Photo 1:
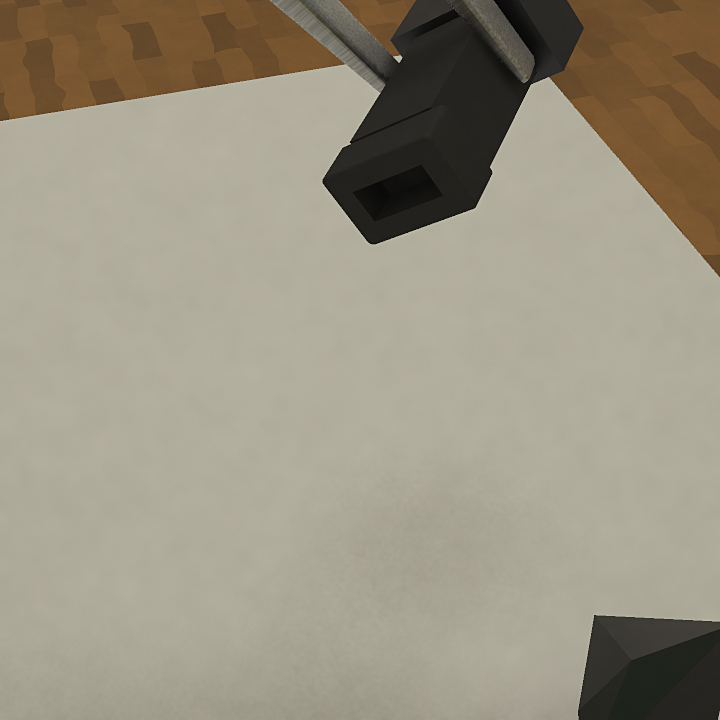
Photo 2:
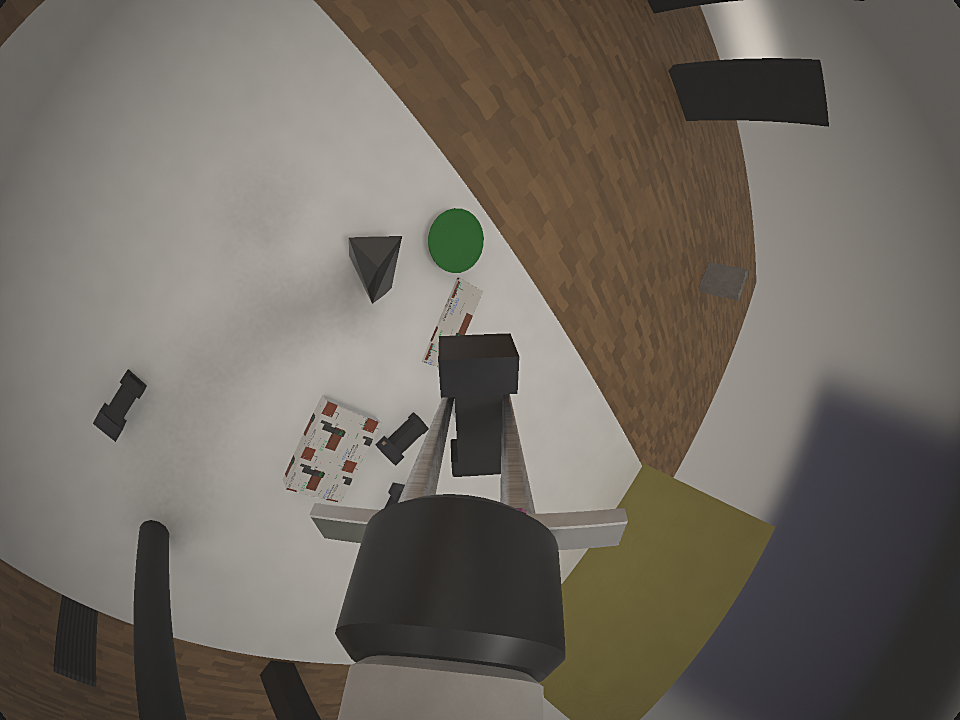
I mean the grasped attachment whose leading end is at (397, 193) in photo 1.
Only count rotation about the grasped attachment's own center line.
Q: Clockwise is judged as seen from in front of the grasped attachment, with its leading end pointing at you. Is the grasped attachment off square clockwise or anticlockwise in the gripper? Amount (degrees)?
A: 8.4° clockwise

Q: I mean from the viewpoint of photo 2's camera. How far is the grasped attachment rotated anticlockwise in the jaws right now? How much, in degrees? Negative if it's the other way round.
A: 8.4

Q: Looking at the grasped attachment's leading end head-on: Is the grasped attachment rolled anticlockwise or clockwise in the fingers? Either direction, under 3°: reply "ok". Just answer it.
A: Clockwise
